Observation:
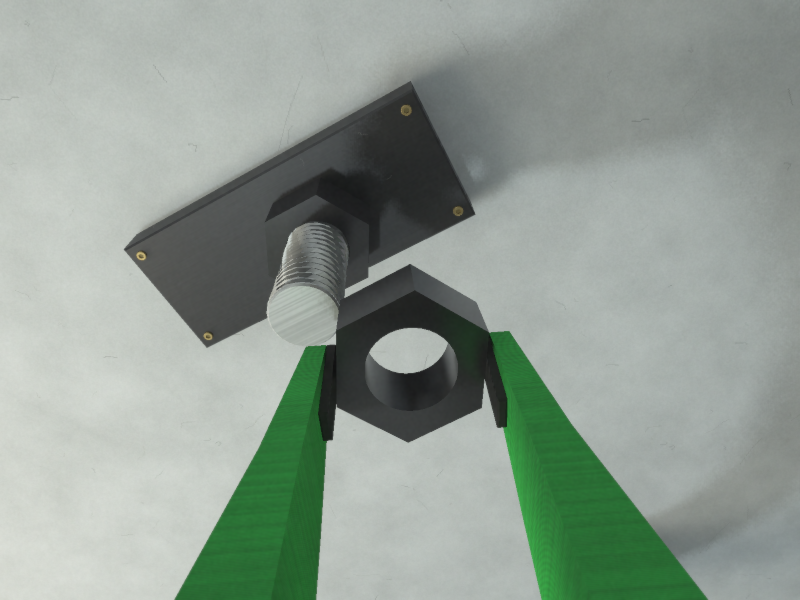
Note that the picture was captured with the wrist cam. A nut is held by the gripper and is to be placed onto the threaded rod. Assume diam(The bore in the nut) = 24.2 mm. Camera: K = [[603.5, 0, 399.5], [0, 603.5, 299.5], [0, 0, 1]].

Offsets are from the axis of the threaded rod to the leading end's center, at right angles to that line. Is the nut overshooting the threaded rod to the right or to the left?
right

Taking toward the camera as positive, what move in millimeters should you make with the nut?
-4.6 mm

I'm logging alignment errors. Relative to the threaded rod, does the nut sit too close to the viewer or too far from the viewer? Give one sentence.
It sits too close to the viewer.

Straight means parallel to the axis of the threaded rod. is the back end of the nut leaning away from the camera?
no

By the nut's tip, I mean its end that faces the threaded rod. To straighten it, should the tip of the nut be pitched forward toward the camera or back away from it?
The tip should be pitched forward toward the camera.
